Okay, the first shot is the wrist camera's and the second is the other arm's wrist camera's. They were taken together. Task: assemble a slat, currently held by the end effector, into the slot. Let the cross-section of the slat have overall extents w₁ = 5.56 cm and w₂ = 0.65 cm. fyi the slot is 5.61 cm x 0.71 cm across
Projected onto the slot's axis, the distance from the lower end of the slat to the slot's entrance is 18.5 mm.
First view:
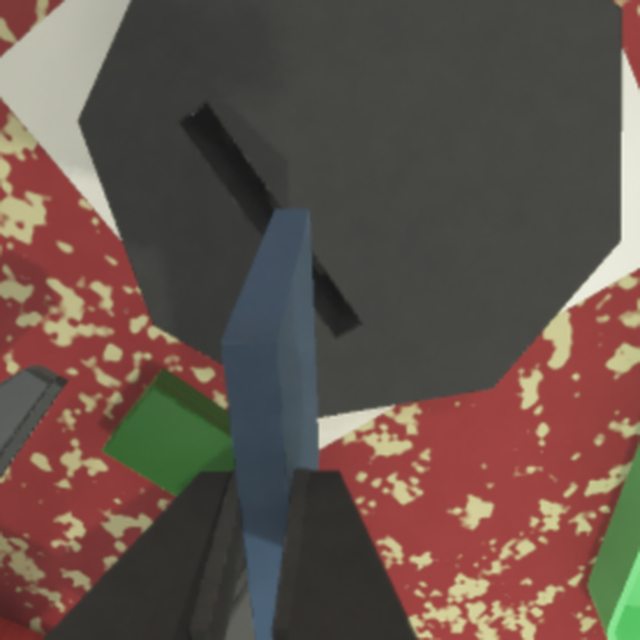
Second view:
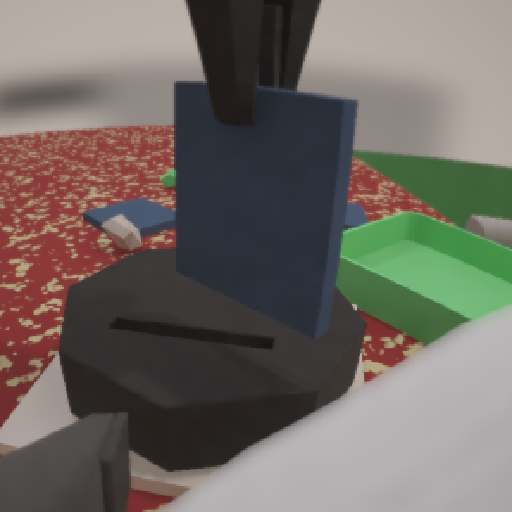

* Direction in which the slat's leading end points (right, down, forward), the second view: [-0.01, 0.86, 0.52]
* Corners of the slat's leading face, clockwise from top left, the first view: (275, 208), (309, 208), (319, 454), (291, 454)
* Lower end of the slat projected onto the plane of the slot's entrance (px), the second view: (242, 348)
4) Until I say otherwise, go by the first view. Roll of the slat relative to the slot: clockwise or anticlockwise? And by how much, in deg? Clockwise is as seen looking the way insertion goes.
33.2° clockwise
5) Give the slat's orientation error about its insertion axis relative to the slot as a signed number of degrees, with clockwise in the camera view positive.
33.2°
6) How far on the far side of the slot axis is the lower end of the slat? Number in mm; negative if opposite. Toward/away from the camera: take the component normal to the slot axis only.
16
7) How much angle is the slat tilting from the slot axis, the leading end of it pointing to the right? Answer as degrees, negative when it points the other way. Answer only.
0.0
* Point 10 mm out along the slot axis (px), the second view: (190, 306)
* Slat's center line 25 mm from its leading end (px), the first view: (289, 401)
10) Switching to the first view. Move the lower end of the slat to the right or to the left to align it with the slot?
Left
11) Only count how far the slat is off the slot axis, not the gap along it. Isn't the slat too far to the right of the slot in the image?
Yes
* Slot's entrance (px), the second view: (190, 332)
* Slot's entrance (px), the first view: (276, 230)
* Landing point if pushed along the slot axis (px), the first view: (305, 310)
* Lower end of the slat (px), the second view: (245, 298)
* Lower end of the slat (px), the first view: (299, 343)
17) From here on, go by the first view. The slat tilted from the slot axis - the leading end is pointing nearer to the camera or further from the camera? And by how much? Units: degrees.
0.1° nearer
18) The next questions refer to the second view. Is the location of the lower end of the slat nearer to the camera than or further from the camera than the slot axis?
Nearer
